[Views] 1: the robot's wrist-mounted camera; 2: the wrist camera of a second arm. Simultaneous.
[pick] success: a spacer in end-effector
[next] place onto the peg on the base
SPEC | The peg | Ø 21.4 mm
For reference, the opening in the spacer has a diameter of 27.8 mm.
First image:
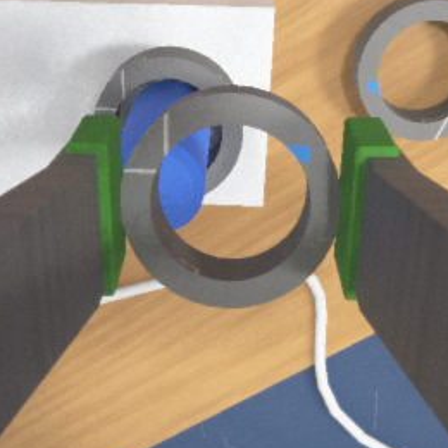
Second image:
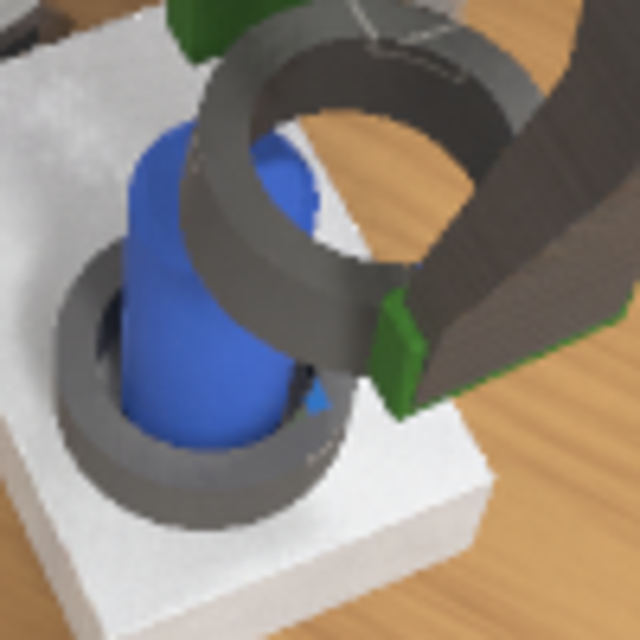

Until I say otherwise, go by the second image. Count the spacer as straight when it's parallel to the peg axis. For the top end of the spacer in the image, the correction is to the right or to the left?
left
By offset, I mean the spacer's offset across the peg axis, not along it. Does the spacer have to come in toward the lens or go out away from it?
out
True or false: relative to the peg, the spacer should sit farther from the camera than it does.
True
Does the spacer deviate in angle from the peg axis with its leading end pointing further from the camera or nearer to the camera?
Nearer
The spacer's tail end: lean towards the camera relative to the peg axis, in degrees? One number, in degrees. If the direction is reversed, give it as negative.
-6
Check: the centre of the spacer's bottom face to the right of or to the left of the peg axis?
Right
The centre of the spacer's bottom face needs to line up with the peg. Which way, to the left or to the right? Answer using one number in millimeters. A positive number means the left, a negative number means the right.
14.7
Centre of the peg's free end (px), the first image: (153, 191)
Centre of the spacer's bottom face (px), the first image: (232, 188)
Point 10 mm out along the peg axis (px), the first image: (148, 209)
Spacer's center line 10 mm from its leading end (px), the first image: (230, 200)
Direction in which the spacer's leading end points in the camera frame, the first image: [0.07, -0.31, 0.95]
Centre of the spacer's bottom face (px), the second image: (358, 220)
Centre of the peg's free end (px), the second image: (224, 189)
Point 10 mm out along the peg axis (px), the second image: (229, 143)
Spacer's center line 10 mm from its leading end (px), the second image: (378, 165)
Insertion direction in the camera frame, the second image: [0.00, 0.57, 0.82]
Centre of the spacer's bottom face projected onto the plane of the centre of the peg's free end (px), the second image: (345, 285)
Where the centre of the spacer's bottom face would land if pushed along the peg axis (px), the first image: (232, 161)
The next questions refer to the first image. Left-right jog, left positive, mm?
15.4 mm
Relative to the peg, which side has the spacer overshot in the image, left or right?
Right
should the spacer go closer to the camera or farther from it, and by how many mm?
farther from the camera, 8.7 mm
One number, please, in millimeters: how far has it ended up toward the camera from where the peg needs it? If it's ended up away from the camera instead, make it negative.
+8.7 mm
